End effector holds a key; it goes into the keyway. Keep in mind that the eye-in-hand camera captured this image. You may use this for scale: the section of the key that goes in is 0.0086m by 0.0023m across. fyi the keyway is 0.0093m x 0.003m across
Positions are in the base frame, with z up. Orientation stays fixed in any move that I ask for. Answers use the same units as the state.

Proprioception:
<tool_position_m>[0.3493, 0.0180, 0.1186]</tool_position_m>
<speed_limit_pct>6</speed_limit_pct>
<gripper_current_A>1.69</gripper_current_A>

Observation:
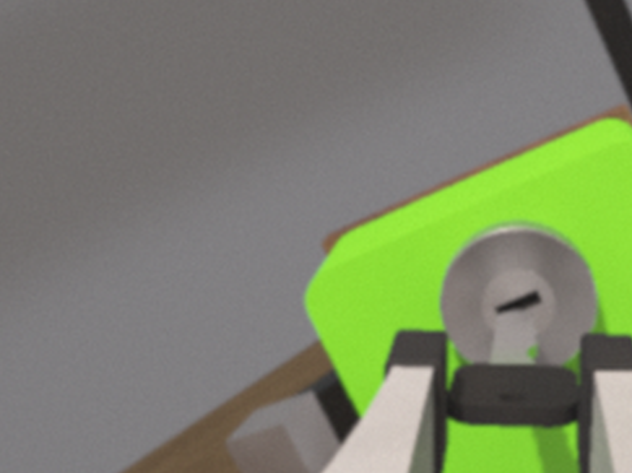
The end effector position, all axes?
[0.3493, 0.0180, 0.1186]
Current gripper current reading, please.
1.69 A
